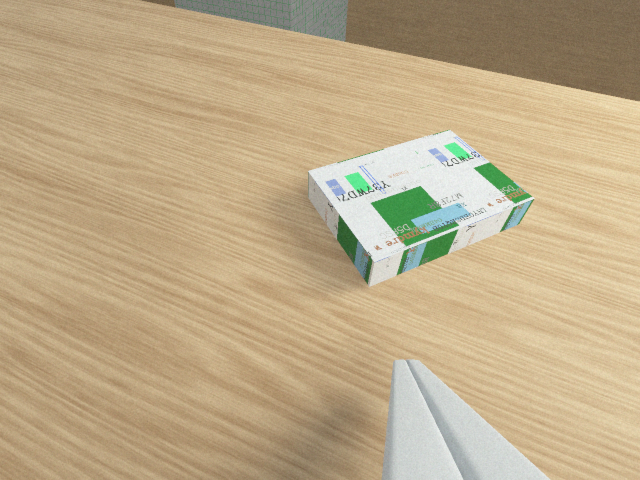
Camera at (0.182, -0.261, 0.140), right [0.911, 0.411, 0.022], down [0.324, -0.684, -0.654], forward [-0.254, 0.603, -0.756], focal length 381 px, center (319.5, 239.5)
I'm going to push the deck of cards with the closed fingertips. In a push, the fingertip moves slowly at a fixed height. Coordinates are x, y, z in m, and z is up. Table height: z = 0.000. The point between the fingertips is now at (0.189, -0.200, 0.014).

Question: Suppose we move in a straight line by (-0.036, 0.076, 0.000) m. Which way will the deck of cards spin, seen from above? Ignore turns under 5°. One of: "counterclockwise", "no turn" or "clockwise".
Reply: clockwise

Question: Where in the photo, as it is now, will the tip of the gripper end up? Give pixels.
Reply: (375, 197)

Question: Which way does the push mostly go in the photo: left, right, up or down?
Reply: up
